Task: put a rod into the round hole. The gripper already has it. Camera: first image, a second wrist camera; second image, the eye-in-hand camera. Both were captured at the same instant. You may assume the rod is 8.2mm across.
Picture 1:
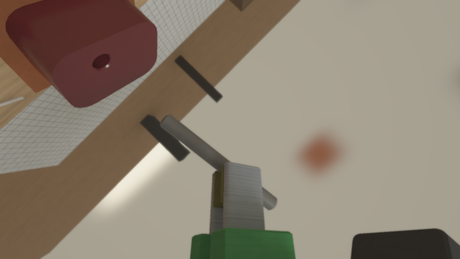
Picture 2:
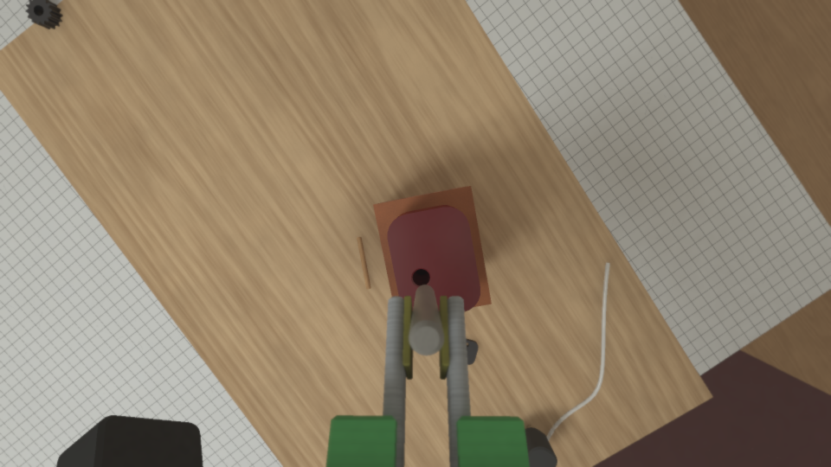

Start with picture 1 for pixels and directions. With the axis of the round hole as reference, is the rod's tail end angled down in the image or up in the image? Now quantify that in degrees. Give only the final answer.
Up, 7°
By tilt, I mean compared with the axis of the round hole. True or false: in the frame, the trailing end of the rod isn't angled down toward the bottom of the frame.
True
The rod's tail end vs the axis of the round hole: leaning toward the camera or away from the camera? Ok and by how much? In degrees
Away, 4°
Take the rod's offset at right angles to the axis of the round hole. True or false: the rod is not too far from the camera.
False
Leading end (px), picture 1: [164, 119]
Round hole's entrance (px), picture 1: [102, 62]
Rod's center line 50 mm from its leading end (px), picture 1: [236, 176]
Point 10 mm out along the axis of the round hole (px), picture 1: [115, 75]
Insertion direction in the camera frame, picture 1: [-0.71, -0.70, 0.03]
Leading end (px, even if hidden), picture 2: [425, 293]
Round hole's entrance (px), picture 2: [421, 277]
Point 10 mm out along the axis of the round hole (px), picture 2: [421, 282]
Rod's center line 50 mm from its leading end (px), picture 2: [425, 316]
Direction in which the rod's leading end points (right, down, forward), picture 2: [0.02, 0.03, 1.00]
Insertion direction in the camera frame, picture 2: [0.03, -0.11, 0.99]
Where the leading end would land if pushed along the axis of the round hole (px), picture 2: [425, 272]
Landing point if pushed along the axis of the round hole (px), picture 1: [107, 63]
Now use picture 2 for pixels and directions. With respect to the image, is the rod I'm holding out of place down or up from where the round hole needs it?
up
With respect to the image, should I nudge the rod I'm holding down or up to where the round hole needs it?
down
